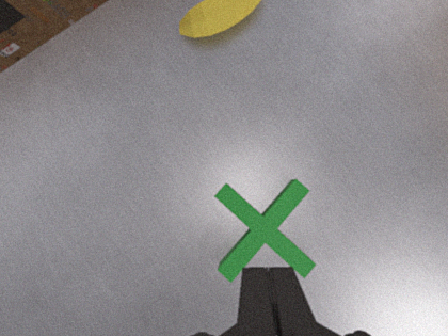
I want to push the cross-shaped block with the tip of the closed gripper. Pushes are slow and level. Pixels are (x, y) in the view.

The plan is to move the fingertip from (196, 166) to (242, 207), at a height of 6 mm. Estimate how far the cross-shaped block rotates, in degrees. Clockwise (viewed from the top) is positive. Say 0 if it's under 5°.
0
